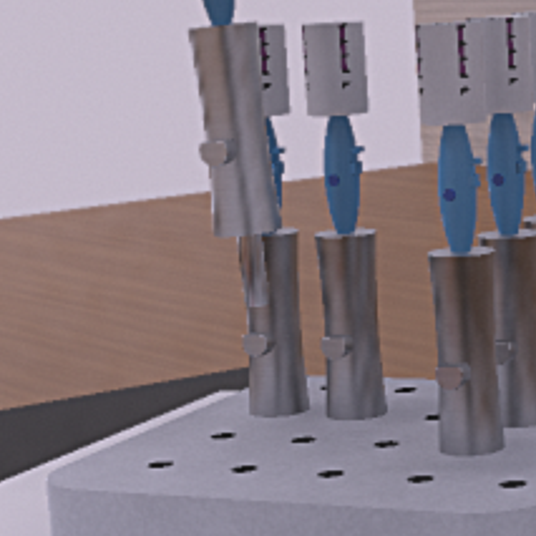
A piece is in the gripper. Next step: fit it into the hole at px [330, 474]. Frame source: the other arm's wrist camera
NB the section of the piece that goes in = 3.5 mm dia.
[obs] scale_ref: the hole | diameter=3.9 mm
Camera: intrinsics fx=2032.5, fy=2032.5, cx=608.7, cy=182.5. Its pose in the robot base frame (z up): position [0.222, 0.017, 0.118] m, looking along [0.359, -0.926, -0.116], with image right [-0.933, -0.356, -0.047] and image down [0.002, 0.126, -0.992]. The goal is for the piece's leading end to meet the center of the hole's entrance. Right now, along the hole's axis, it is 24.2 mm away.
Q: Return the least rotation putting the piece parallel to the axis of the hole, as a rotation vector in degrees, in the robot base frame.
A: [1, -3, 0]
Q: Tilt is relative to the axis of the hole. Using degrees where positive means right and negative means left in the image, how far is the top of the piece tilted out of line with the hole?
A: -3°
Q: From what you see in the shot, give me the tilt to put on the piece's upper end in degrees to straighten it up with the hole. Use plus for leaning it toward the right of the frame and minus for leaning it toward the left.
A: 3°
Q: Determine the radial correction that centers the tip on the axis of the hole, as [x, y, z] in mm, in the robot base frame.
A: [-9.9, -0.3, 0.0]
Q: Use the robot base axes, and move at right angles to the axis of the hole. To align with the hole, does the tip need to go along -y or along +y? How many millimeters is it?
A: -y, 0.3 mm
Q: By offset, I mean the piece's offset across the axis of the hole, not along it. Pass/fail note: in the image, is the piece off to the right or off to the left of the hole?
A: Off to the left
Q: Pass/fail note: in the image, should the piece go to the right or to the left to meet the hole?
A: To the right
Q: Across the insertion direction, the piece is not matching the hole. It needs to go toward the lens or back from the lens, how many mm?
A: Toward the lens, 4.8 mm.
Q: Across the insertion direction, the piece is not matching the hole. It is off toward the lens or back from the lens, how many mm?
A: Back from the lens, 4.8 mm.
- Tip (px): (257, 304)
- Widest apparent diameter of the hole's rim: 28 px
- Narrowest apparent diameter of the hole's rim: 7 px
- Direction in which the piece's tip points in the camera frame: [0.10, 0.99, 0.12]
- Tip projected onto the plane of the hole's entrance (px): (269, 471)
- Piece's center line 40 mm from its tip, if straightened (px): (238, 23)
